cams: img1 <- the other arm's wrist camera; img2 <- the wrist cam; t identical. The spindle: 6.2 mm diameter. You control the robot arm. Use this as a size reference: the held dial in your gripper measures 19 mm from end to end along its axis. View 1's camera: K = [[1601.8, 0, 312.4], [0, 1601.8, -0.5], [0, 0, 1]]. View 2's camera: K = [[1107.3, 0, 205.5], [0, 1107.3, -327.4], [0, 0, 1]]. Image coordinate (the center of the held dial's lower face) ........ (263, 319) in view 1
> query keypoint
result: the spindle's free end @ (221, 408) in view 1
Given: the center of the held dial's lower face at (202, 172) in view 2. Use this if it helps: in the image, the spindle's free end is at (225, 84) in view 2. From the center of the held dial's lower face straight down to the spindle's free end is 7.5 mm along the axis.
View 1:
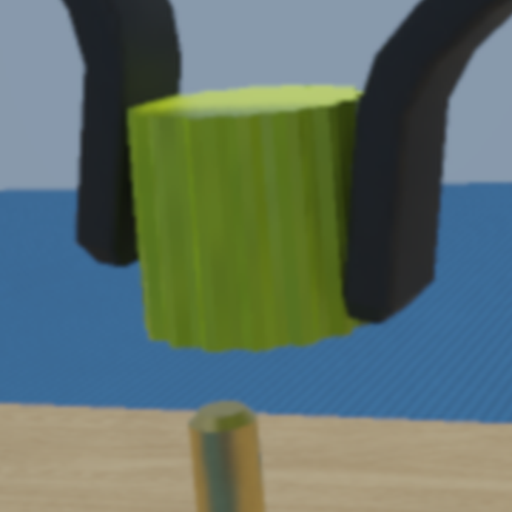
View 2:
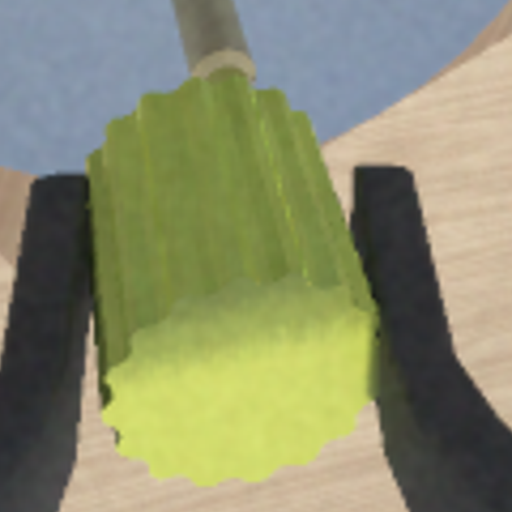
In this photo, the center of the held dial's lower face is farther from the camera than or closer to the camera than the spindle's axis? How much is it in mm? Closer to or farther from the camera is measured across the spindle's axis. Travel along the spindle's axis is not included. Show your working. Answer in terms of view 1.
View 1: leading end at (263, 319), spindle at (221, 408)
View 2: leading end at (202, 172), spindle at (225, 84)
Let g be the gap along the axis, d the offset away from view 1's camera, and s the offset to the right in view 1
s ≈ 4.4 mm
In view 1 it looks 7.2 mm out along the axis: 0.95 g + 0.31 d = 7.2
In view 2 it looks 6.3 mm out along the axis: 0.67 g + 0.71 d + 0.23 s = 6.3
Solving: g = 7.4 mm, d = 0.4 mm
So: 0.4 mm farther
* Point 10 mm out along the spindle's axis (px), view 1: (211, 297)
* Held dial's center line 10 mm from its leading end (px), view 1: (254, 207)
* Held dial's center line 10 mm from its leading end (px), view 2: (223, 270)
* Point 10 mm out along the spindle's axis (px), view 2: (248, 165)
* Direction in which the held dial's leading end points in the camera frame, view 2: [-0.17, -0.35, 0.92]
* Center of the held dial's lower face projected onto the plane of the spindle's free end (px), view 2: (188, 111)
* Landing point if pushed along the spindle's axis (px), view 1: (270, 402)
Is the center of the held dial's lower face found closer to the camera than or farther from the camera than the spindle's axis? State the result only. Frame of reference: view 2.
Farther
